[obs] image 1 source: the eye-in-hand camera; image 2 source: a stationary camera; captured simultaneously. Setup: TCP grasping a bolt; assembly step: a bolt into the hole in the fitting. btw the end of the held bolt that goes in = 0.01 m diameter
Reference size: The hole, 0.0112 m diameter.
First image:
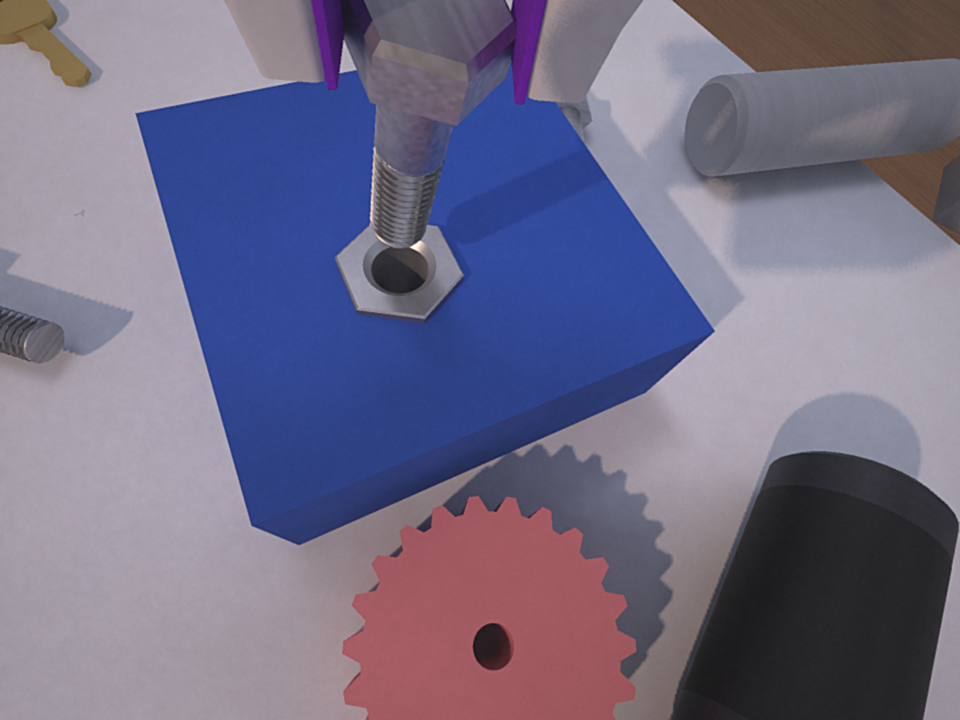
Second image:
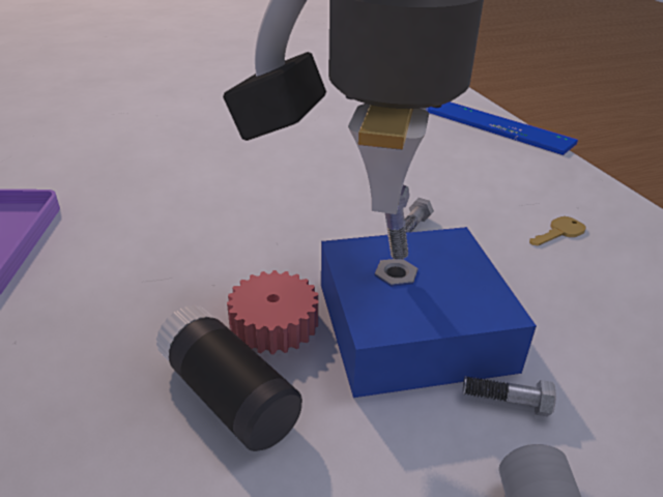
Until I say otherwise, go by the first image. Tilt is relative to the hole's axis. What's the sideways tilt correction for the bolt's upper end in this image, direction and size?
Left, 6.0°
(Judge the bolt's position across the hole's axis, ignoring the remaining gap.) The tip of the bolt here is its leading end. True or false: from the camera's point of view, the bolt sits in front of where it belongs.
False
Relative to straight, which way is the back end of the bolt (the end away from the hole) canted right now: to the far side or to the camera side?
Camera side
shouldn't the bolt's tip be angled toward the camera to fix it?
yes
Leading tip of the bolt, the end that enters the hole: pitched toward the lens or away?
Away
